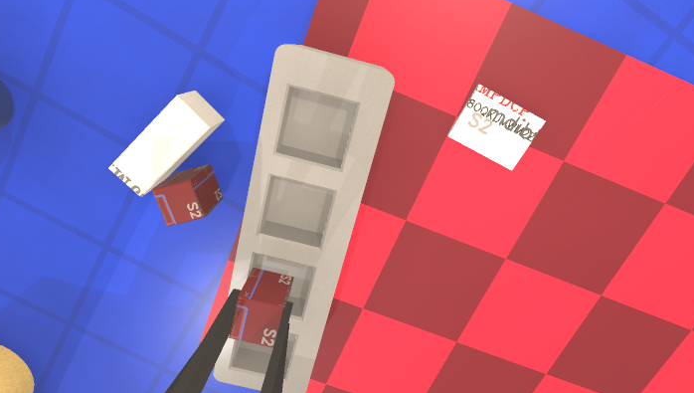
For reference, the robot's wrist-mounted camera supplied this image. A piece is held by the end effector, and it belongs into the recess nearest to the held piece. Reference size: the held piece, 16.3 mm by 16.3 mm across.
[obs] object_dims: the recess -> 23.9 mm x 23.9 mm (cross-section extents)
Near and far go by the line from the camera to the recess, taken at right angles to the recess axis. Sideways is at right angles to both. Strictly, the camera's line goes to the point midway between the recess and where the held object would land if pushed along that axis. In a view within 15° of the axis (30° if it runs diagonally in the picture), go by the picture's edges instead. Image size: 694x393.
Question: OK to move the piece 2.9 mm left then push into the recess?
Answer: Not yet. That move goes the wrong way. Tilt the piece's tail end 5° to the far side, pivoting on its leading end. Shift the piece 2.9 mm right. Then push it straight in.

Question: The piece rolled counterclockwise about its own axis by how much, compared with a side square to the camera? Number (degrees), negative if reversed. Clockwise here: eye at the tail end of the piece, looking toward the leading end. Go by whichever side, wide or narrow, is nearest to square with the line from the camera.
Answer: 7
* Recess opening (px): (278, 287)
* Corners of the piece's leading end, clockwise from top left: (254, 268), (292, 277), (284, 311), (246, 302)
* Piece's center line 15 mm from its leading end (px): (261, 310)
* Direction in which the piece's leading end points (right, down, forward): [0.00, -0.22, 0.98]
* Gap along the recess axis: 0.9 mm
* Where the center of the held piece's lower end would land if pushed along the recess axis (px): (270, 288)
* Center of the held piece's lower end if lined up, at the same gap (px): (277, 288)
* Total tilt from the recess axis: 5°
